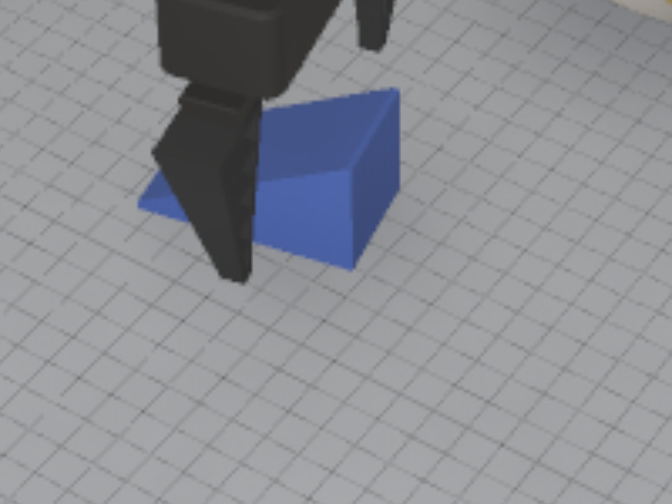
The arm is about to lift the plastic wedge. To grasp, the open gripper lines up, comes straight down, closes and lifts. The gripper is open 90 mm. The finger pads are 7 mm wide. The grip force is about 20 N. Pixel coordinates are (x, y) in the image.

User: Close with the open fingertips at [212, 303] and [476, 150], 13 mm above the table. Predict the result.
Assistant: It slips out as the fingers close.
